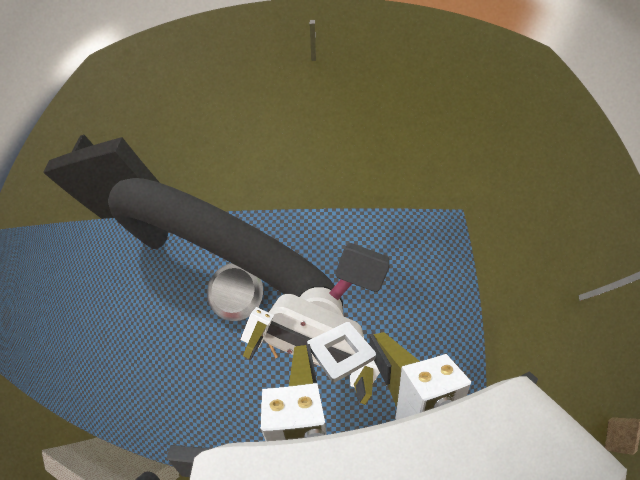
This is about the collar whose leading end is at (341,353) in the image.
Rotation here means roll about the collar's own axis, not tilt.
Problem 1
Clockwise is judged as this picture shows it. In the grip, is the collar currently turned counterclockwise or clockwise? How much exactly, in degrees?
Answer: 21 degrees counterclockwise
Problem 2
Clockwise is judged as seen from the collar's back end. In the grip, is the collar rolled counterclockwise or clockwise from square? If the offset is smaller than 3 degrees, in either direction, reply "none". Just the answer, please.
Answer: counterclockwise
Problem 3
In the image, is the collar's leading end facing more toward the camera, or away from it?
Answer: away
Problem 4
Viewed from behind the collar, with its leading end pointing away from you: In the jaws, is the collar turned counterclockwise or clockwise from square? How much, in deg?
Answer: 21 degrees counterclockwise
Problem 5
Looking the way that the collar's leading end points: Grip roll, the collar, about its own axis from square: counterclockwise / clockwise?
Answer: counterclockwise
